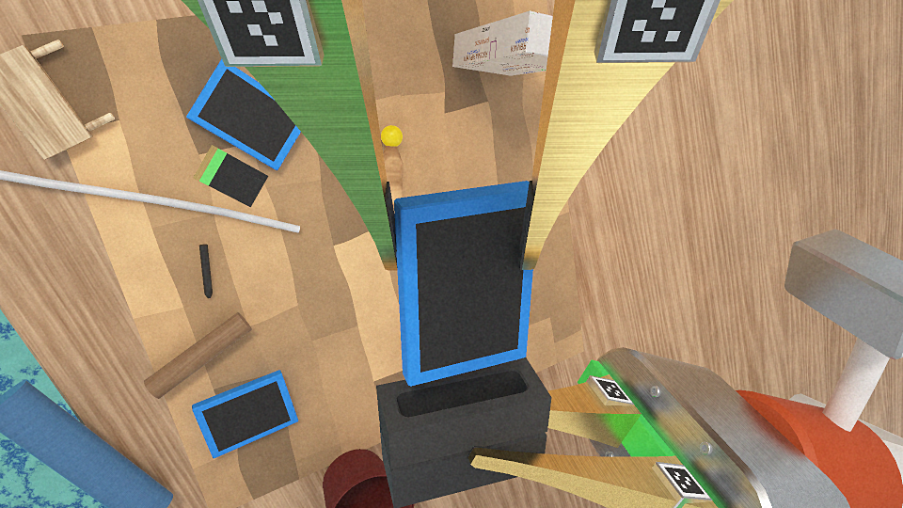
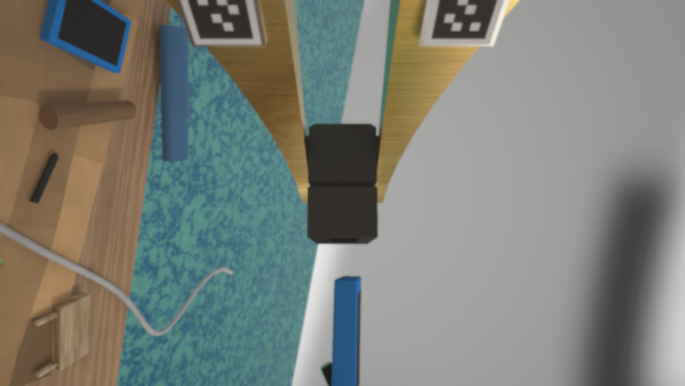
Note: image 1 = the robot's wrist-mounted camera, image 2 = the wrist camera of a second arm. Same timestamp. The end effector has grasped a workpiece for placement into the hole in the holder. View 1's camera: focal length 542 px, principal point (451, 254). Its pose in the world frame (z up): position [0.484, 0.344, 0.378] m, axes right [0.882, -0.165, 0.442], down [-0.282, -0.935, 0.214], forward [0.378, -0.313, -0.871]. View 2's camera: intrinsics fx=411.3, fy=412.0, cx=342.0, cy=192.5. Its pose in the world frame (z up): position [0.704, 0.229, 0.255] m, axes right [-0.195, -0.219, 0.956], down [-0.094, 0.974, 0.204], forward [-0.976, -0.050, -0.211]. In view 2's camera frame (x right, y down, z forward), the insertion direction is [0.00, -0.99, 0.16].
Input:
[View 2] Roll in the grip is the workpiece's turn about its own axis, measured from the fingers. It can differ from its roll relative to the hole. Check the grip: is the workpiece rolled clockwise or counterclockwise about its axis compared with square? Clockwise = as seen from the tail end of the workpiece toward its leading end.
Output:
counterclockwise
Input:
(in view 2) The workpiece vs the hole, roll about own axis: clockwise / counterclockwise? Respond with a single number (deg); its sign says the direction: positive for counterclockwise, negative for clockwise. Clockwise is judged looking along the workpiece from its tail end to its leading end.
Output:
4
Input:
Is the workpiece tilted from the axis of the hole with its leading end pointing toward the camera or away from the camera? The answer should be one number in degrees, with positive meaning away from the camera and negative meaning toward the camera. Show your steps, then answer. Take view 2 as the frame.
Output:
If it were straight, the workpiece would be seen about 92° from end-on
It's seen about 92° from end-on
Its tail end leans 92 - 92 = 0°
So: 0
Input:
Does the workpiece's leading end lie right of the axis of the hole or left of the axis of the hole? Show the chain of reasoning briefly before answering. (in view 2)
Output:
Leading end at (349, 277), hole at (342, 241)
Gap along the axis ≈ 13.9 mm
Pushed straight in, it lands at (349, 241)
Its miss has a component of 6.9 px right
Scale that way ≈ 2.55 px/mm
Offset = 6.9 / 2.55 = 2.7 mm
So: right
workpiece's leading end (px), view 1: (465, 365)
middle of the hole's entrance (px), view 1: (462, 391)
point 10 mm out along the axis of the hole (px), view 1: (463, 369)
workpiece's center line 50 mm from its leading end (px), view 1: (468, 228)
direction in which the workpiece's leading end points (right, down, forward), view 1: [0.00, 0.89, 0.46]
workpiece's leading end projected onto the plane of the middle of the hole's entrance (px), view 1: (465, 396)
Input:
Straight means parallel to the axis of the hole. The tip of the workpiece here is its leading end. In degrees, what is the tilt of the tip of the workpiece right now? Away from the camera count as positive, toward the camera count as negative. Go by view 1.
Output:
-2°
